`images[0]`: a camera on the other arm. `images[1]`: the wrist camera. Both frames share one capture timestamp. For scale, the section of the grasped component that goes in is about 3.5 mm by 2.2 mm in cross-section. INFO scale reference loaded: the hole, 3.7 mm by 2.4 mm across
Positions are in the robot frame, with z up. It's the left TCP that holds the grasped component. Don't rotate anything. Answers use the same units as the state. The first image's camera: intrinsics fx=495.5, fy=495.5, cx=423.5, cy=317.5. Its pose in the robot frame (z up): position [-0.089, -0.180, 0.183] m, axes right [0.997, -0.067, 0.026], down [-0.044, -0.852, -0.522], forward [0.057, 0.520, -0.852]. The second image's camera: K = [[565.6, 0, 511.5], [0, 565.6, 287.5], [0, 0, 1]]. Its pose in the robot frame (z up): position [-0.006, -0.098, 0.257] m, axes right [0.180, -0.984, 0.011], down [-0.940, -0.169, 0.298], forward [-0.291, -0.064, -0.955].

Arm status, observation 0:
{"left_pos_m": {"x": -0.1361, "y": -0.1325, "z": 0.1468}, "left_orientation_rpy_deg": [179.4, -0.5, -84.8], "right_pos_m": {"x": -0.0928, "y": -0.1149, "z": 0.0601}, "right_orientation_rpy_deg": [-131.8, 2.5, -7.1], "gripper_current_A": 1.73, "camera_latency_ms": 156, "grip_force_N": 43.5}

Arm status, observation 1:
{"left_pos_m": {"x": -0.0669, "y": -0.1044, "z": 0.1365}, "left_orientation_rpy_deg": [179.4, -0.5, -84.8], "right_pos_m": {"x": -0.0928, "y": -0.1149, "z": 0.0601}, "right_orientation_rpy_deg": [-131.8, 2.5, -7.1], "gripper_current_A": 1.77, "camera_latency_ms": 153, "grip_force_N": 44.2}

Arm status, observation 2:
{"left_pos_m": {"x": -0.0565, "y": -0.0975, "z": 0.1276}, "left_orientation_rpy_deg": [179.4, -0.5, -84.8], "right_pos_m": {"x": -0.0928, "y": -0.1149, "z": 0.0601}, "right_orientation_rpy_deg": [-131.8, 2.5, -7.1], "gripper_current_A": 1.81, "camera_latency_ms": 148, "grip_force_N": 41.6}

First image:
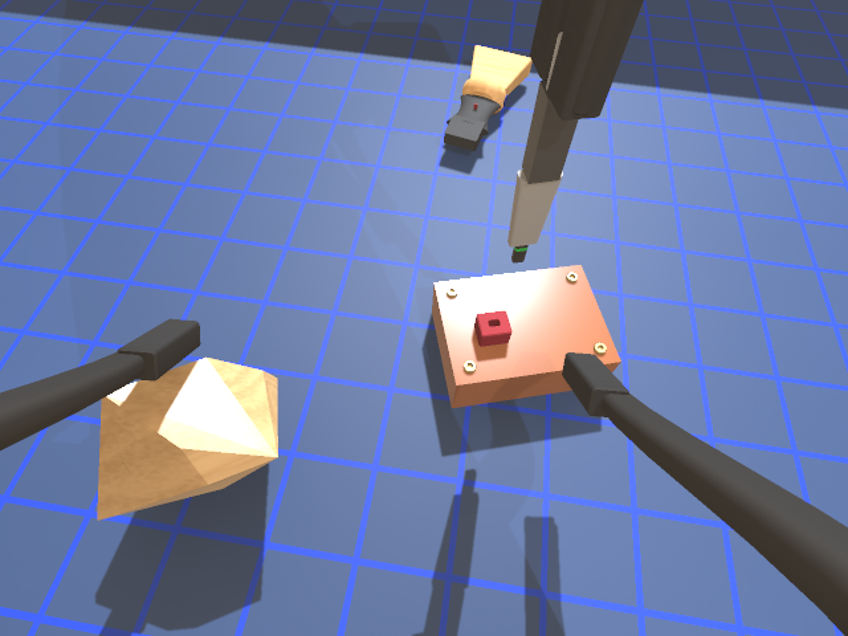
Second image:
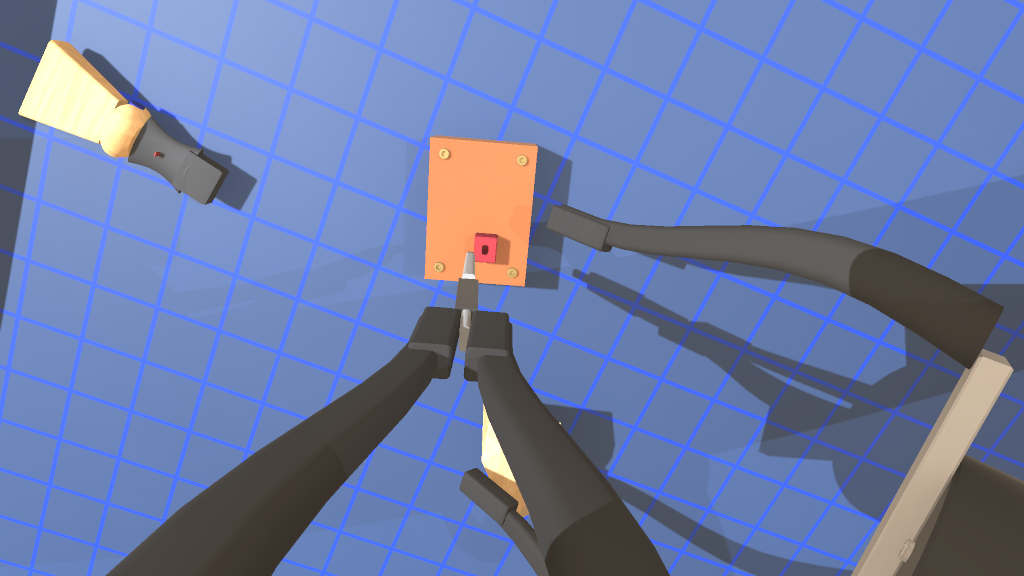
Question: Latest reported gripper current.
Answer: 1.81 A
